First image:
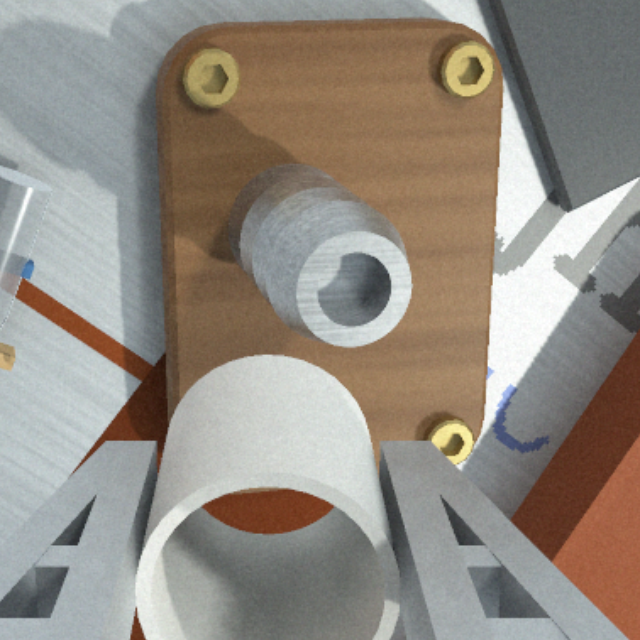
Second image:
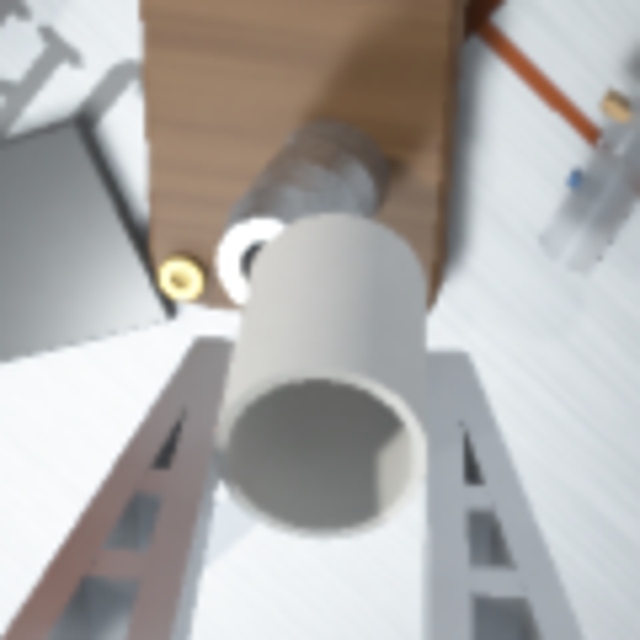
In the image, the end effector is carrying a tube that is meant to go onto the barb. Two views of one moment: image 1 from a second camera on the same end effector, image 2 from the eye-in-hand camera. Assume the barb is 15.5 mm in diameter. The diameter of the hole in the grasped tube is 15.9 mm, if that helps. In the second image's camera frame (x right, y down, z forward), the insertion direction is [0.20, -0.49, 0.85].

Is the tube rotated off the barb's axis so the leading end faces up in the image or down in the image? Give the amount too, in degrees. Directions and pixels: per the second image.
Up, 3°
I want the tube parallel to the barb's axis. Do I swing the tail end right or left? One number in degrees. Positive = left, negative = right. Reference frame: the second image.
12
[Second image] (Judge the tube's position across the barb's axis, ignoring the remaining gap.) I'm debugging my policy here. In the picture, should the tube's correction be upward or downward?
Downward
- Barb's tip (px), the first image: (354, 290)
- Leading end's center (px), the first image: (268, 451)
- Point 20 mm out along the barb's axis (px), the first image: (416, 350)
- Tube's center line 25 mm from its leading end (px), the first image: (268, 576)
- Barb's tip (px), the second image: (269, 268)
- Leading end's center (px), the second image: (337, 292)
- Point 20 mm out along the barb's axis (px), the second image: (212, 351)
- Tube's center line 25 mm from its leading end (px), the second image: (323, 437)
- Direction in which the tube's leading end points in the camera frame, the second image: [0.00, -0.55, 0.84]
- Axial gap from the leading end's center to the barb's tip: 19 mm
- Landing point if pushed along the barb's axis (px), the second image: (381, 216)
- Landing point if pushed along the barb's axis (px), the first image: (229, 380)
